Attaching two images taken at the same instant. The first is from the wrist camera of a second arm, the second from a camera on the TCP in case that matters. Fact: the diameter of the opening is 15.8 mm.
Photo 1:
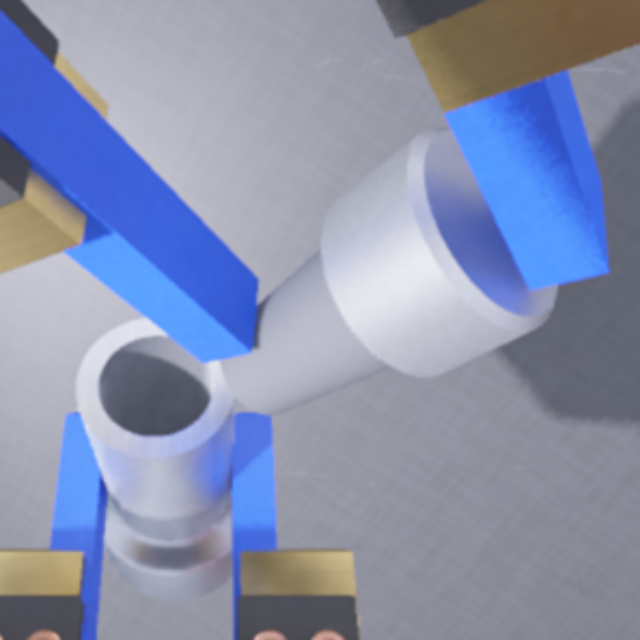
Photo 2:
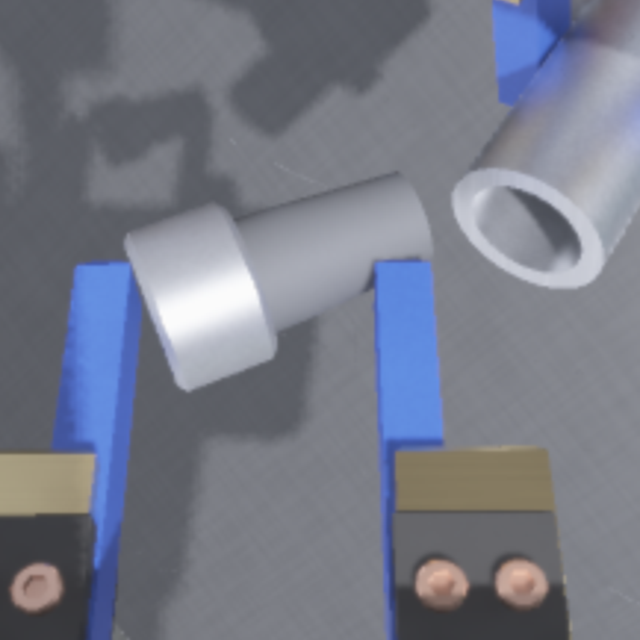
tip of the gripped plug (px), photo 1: (259,368)
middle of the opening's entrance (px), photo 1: (155,384)
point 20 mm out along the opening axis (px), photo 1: (142,300)
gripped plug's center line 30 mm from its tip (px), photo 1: (441,255)
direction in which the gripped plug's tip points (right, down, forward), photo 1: [-0.57, 0.29, 0.77]
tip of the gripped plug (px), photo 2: (412,217)
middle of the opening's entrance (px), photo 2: (525,230)
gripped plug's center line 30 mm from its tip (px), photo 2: (198,297)
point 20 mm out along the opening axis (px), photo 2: (450,345)
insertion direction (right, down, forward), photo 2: [0.54, -0.73, 0.42]
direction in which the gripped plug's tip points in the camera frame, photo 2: [0.92, -0.35, 0.16]
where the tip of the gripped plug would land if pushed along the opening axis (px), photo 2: (432,189)
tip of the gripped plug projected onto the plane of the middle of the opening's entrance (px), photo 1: (258,388)
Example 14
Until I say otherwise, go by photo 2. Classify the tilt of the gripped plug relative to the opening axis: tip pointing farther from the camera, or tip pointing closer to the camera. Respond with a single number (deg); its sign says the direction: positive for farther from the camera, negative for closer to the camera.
-11.6
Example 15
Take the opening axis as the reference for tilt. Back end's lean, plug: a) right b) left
b
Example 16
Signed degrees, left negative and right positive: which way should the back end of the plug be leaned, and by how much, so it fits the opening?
+33.0°
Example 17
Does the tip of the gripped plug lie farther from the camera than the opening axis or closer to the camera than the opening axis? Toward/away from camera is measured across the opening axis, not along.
farther
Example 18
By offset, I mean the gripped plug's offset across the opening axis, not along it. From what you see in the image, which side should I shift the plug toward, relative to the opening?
The right
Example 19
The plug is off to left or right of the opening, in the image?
Left
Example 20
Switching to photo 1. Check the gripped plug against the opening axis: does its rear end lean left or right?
right
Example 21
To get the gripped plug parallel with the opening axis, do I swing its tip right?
yes
